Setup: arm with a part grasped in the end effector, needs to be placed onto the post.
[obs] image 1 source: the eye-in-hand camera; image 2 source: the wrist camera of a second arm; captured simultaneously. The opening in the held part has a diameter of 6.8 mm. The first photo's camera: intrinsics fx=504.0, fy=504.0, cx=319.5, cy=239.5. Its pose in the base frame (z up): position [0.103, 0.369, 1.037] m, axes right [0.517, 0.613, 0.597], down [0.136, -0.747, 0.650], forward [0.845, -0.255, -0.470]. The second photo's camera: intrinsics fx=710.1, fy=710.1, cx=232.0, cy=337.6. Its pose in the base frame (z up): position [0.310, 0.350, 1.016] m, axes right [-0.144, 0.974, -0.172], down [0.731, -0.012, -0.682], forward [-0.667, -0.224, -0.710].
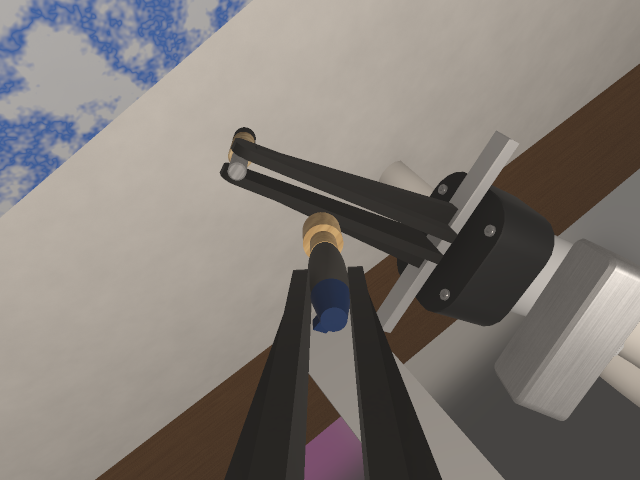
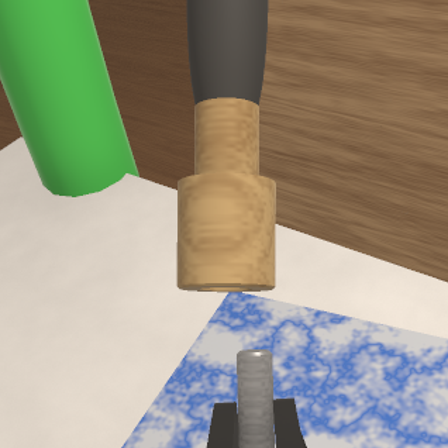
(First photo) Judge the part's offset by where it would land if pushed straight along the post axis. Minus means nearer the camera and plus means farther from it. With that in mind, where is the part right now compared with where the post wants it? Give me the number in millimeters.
+18.0 mm
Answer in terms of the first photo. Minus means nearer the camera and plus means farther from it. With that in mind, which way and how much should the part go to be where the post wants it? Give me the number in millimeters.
-18.0 mm
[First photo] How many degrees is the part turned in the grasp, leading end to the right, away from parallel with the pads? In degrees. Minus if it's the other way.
-3
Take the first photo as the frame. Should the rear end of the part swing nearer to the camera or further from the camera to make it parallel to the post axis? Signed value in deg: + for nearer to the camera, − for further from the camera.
-3
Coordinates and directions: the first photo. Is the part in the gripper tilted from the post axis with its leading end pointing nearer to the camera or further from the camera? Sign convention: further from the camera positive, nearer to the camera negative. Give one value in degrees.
+3
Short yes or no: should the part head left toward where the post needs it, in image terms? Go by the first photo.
Yes
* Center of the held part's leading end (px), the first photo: (321, 229)
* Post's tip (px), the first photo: (236, 172)
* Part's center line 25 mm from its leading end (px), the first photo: (325, 257)
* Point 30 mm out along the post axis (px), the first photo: (230, 200)
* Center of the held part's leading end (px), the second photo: (226, 289)
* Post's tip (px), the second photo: (254, 350)
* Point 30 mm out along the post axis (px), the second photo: (249, 176)
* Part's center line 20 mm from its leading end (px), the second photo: (226, 132)
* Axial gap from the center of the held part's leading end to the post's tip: 10.9 mm
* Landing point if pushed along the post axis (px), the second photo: (228, 374)
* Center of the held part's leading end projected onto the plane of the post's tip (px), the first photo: (318, 218)
